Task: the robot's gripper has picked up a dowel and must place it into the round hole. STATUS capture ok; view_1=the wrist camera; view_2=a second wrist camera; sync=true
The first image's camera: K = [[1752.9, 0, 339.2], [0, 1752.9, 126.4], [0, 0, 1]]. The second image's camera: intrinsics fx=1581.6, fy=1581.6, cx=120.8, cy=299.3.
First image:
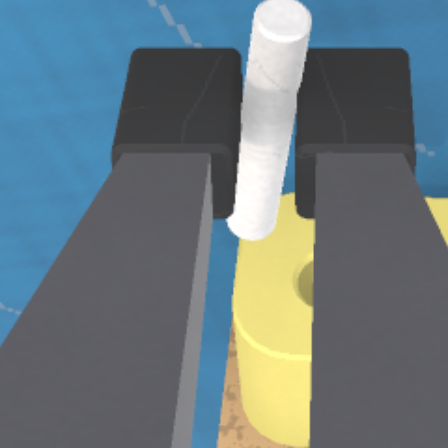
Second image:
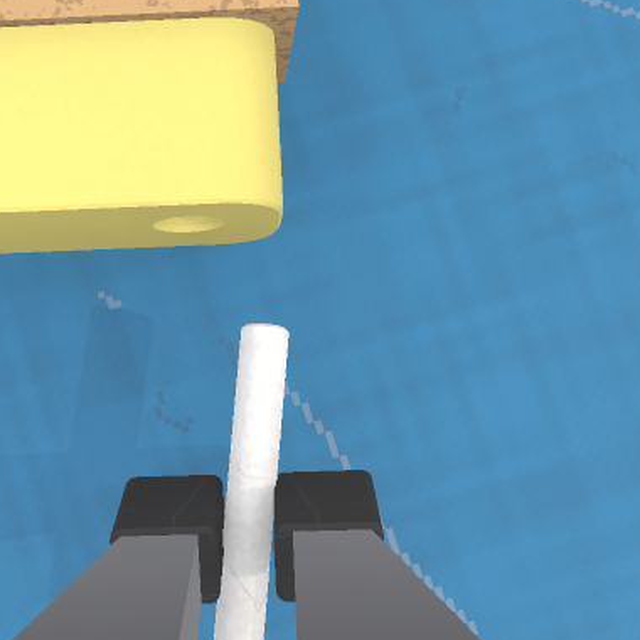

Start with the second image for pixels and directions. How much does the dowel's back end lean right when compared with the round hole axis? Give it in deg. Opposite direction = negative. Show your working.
Tip at [265, 327]
20 mm back along its center line: [247, 533]
If it were straight, that would be at [275, 534]
The difference has a component of 27.8 px left
At about 10.54 px/mm, that's 27.8 / 10.54 = 2.6 mm
Its back end leans asin(2.6 / 20) = 7° that way, so its tip points right
So: -7
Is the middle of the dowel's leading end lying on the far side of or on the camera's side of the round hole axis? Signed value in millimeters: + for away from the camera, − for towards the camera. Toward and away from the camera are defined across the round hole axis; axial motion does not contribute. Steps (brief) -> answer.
The second image: tip at [265, 327], round hole at [188, 224]
The first image: tip at [251, 221], round hole at [328, 279]
Let g be the gap along the axis, d the offset away from the second image's camera, and s the offset to the right in the second image
s ≈ 7.1 mm
In the second image it looks 10.4 mm out along the axis: 0.98 g + 0.22 d = 10.4
In the first image it looks 5.6 mm out along the axis: 0.54 g + 0.84 d + 0.05 s = 5.6
Solving: g = 10.8 mm, d = -0.7 mm
So: -0.7
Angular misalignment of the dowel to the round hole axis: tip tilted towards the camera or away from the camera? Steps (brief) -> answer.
If it were straight, the dowel would be seen about 81° from end-on
It's seen about 79° from end-on
Its back end leans 81 - 79 = 2° towards the camera, so its tip points away from the camera
So: Away
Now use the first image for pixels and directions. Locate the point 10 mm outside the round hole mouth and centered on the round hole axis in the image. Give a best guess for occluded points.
[327, 221]
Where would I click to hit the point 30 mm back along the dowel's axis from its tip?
[282, 23]
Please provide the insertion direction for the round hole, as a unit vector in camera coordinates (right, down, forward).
[0.01, 0.61, 0.79]
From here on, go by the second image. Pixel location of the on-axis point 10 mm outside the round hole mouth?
[192, 323]
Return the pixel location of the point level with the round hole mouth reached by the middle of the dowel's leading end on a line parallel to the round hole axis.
[260, 219]
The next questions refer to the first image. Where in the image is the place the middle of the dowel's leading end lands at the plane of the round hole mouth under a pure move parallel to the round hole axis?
[256, 283]
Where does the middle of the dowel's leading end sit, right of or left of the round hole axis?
Left
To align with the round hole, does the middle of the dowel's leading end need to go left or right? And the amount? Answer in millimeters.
Right, 7.1 mm
